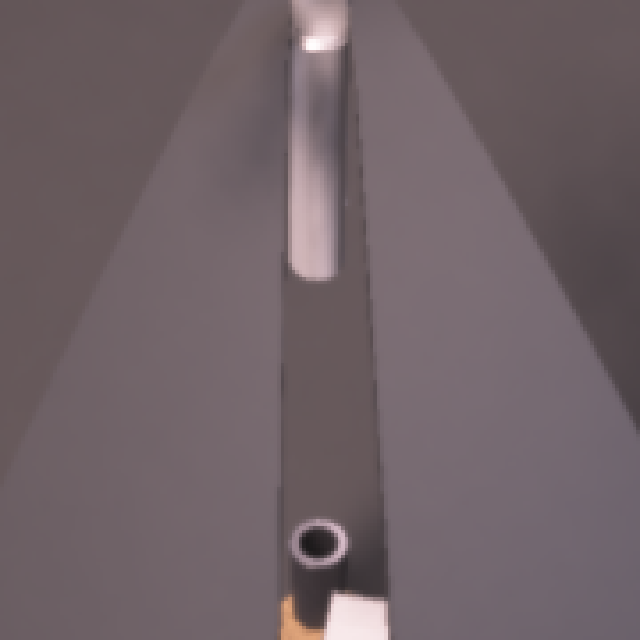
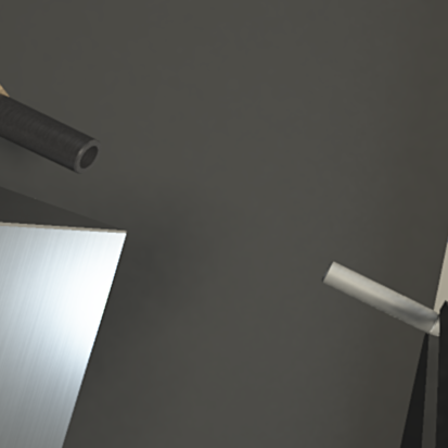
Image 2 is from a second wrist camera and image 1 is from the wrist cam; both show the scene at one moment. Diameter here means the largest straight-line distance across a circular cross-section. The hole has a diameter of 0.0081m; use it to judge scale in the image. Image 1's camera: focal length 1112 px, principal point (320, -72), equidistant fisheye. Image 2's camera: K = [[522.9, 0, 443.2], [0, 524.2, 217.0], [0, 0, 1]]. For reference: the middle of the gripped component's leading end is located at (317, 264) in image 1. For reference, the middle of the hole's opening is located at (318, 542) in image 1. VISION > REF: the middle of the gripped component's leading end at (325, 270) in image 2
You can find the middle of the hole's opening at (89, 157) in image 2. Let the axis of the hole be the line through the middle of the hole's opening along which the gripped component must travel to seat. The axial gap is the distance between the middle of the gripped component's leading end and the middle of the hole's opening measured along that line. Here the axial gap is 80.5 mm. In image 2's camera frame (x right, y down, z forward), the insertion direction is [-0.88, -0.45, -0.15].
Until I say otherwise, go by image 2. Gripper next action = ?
It's lined up and straight, so slide it straight in.
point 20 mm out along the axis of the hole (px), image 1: (318, 489)
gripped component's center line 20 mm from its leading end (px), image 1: (318, 160)
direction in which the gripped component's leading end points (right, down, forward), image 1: [-0.01, 0.89, 0.46]
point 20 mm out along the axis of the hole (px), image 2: (151, 187)
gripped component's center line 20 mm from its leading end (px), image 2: (379, 296)
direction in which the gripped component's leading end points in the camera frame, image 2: [-0.87, -0.46, -0.17]
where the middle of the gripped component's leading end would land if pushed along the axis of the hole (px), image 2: (89, 157)
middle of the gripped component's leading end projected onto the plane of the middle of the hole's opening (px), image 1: (318, 542)
